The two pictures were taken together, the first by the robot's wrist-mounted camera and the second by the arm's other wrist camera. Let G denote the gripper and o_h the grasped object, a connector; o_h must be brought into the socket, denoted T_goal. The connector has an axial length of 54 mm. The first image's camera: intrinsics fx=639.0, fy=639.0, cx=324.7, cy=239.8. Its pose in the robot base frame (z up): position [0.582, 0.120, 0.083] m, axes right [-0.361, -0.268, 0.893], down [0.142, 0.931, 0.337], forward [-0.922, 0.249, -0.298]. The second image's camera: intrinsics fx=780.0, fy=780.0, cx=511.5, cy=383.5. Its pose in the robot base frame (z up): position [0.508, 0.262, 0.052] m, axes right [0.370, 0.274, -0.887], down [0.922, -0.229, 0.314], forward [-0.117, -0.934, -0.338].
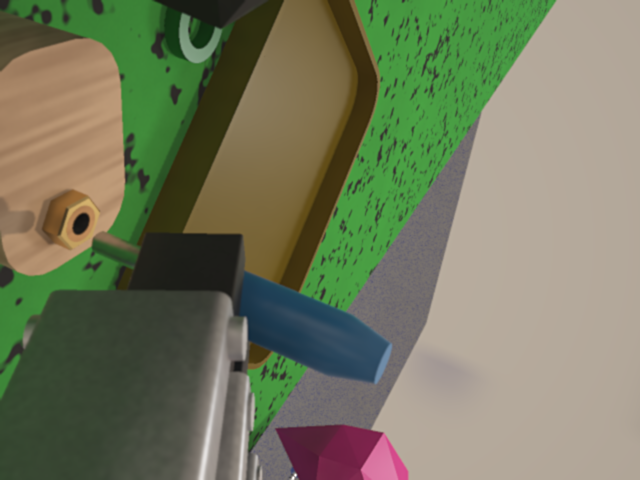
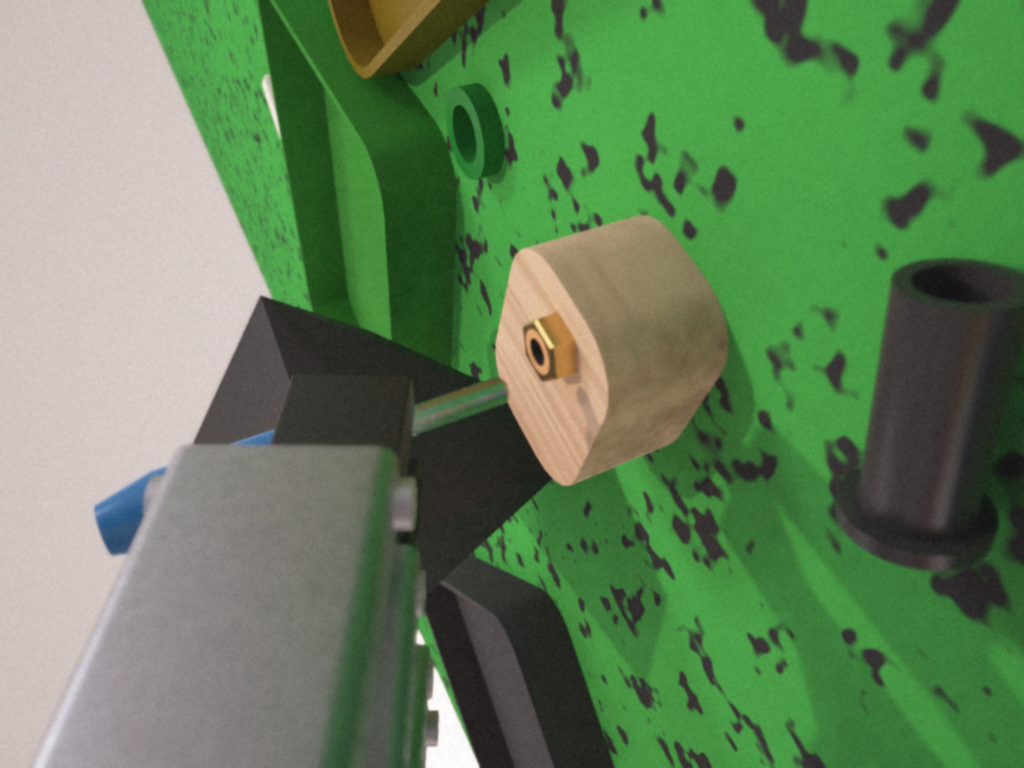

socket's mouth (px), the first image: (81, 223)
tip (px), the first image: (97, 240)
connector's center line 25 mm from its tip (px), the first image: (219, 293)
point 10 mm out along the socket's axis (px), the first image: (125, 242)
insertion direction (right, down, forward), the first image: [-0.89, -0.34, 0.30]
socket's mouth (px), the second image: (537, 352)
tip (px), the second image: (505, 388)
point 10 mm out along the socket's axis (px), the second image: (475, 373)
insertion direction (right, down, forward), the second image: [0.89, -0.31, 0.34]
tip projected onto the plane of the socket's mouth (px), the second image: (547, 373)
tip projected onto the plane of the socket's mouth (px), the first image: (66, 227)
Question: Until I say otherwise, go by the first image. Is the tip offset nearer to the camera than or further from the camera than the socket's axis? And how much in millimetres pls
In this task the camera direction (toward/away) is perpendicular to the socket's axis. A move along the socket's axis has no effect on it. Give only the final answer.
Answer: nearer, 3.1 mm
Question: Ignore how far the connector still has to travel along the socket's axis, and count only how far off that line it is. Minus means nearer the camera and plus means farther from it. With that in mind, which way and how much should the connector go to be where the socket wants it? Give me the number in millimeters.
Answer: +3.1 mm
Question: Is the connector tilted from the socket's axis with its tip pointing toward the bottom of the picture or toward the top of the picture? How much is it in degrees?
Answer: 0 degrees
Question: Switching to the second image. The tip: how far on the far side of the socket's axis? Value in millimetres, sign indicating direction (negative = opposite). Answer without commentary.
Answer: -0.8
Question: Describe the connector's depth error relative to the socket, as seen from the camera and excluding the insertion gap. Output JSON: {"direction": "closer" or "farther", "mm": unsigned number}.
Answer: {"direction": "closer", "mm": 0.8}
